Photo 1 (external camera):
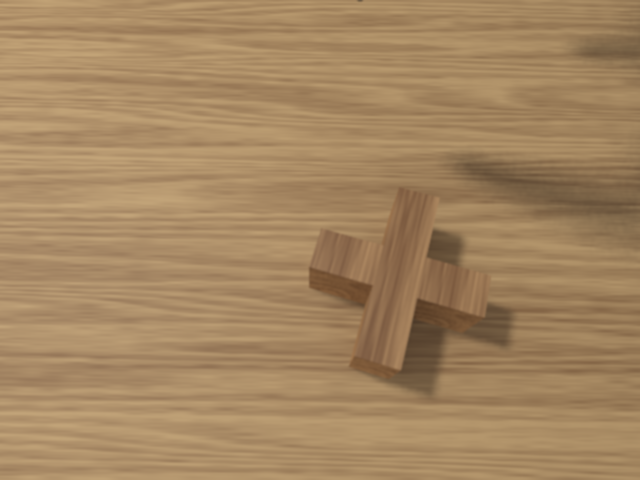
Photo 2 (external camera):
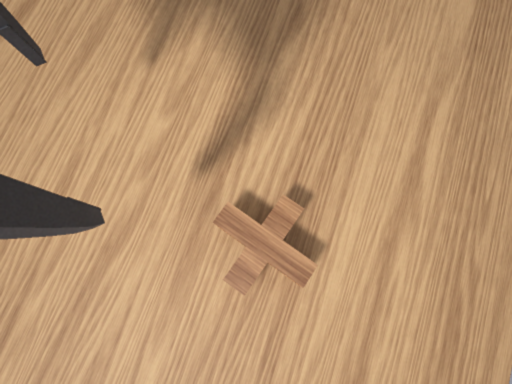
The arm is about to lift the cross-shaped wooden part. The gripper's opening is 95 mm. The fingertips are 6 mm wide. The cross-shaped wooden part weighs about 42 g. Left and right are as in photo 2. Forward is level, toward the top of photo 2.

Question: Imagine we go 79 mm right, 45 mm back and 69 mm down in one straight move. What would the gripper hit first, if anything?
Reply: The cross-shaped wooden part
